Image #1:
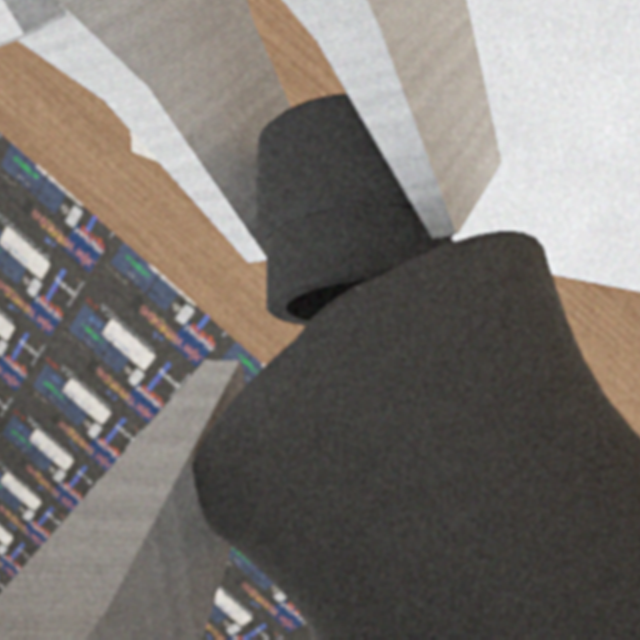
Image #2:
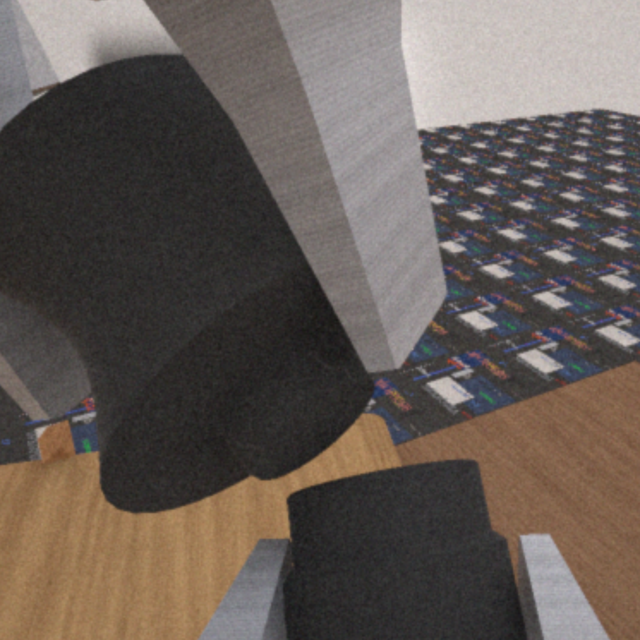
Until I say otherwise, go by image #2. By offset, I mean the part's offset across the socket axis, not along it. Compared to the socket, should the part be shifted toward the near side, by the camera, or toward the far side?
Toward the far side, 10 mm.
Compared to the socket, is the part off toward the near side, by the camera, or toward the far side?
Toward the near side, 10 mm.
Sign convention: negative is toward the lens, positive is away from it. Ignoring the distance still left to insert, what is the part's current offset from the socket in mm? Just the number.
-10
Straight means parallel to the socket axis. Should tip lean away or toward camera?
away
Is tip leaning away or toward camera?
toward
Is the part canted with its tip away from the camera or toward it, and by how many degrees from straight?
Tip toward the camera, 11°
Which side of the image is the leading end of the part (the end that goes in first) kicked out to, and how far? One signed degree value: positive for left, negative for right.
-29°
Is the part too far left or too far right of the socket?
left
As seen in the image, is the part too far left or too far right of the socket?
Too far left
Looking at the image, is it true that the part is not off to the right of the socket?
Yes
